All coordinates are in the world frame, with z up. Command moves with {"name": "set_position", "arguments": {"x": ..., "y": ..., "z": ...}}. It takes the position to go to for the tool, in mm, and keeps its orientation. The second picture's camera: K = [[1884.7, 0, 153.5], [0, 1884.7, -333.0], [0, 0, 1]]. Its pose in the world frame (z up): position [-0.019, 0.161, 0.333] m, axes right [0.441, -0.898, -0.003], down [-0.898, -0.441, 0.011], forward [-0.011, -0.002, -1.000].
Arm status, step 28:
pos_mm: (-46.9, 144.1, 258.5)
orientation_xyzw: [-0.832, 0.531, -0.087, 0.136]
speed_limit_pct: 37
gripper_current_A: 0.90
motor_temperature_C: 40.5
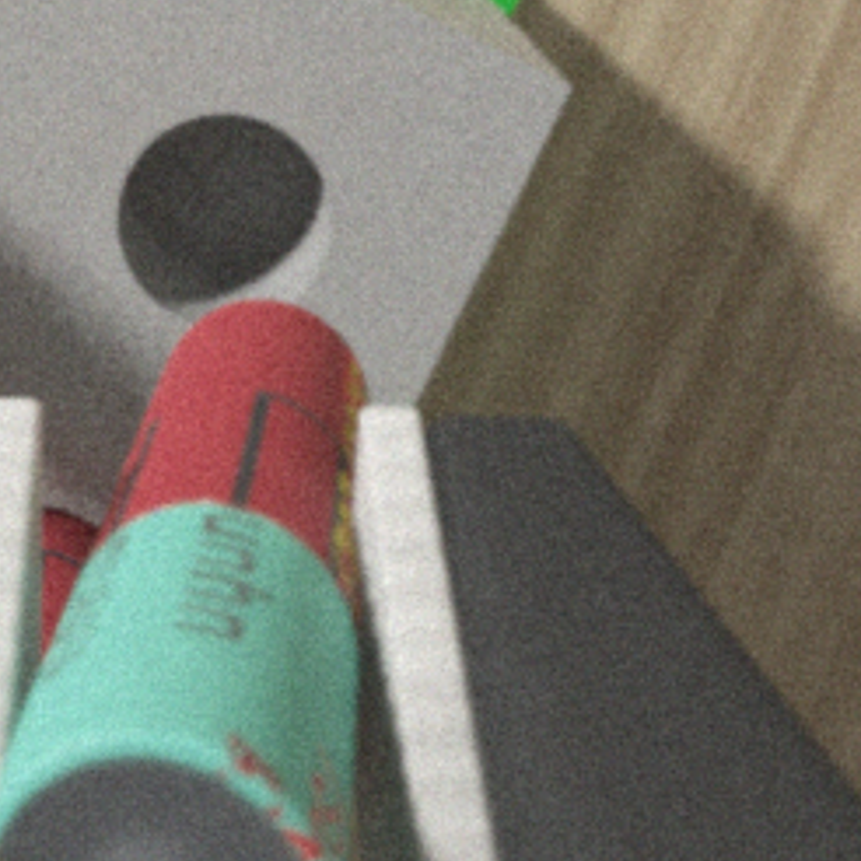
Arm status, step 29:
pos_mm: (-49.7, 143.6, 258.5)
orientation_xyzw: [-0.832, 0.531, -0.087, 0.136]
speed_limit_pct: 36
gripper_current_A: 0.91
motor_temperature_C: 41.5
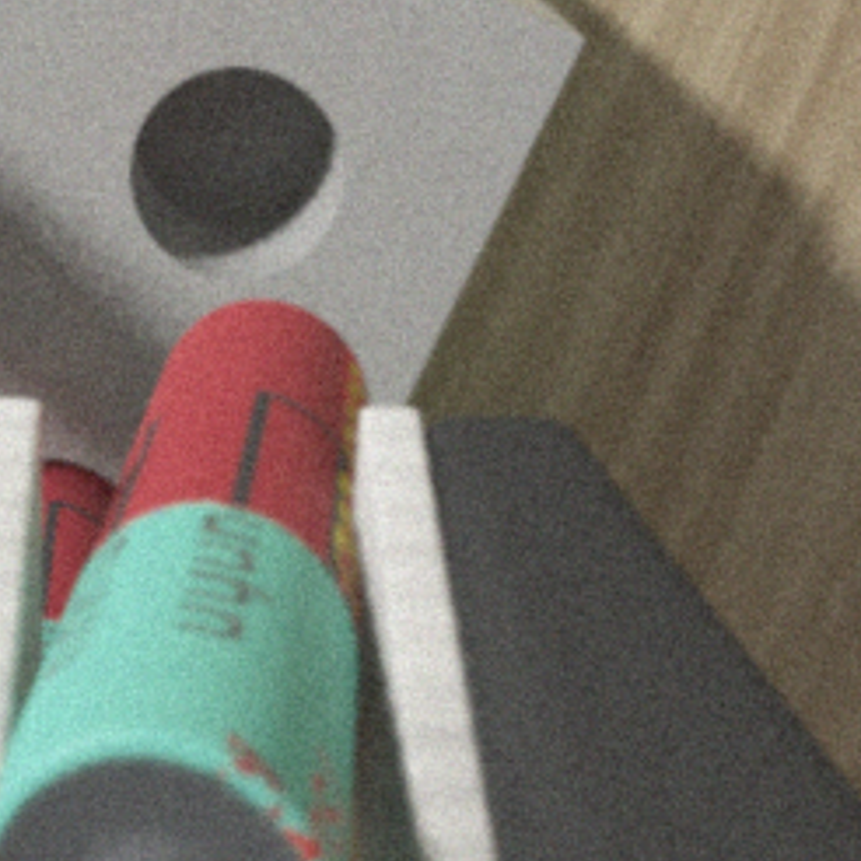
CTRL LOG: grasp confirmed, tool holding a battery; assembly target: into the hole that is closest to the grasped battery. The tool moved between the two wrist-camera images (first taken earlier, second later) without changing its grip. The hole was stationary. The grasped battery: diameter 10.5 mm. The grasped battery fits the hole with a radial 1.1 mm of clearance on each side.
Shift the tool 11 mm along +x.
{"name": "set_position", "arguments": {"x": -38.7, "y": 143.6, "z": 258.5}}

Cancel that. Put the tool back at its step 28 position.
{"name": "set_position", "arguments": {"x": -46.9, "y": 144.1, "z": 258.5}}
